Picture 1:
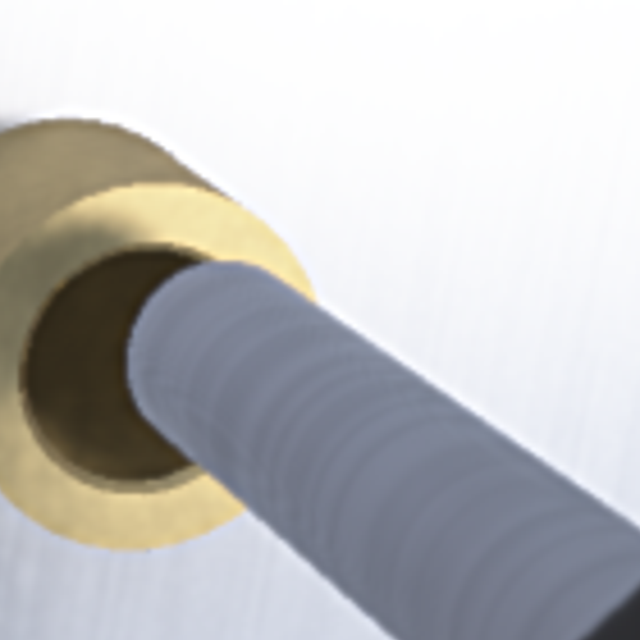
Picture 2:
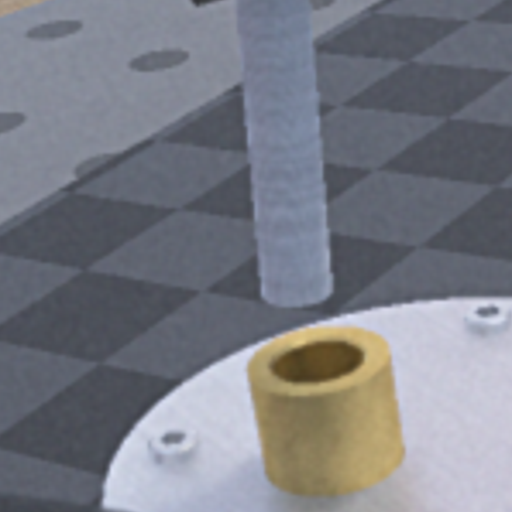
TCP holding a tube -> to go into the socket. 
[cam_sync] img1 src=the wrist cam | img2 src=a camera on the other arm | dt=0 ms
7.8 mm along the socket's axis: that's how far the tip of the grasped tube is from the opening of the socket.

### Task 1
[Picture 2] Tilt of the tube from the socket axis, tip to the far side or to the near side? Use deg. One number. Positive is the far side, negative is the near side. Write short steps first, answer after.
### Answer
If it were straight, the tube would be seen about 64° from end-on
It's seen about 66° from end-on
Its rear end leans 66 - 64 = 2° to the far side, so its tip points to the near side
=> -2
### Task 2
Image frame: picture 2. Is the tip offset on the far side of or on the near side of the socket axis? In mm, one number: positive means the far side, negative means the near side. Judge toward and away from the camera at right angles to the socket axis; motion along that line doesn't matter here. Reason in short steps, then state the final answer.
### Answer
Picture 2: tip at [297, 292], socket at [318, 359]
Picture 1: tip at [218, 353], socket at [145, 369]
Let g be the gap along the axis, d the offset away from picture 2's camera, and s the offset to the right in picture 2
s ≈ -1.2 mm
In picture 2 it looks 8.3 mm out along the axis: 0.89 g + 0.46 d = 8.3
In picture 1 it looks -2.7 mm across the axis (down is positive): -0.98 d - 0.18 s = -2.7
Solving: g = 7.8 mm, d = 3.0 mm
=> 3.0
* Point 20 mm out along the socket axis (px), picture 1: [303, 522]
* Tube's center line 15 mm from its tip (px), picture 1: [376, 477]
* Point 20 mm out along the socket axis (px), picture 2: [293, 207]
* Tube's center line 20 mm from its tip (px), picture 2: [283, 135]
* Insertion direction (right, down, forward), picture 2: [0.13, 0.90, 0.42]
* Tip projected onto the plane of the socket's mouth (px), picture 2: [306, 349]
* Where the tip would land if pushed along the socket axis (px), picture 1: [161, 302]
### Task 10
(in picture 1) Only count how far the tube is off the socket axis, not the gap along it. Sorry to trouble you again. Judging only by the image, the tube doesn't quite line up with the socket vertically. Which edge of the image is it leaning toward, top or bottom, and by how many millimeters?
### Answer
Top, 3.1 mm
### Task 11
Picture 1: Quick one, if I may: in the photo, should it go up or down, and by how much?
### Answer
Down, 3.1 mm
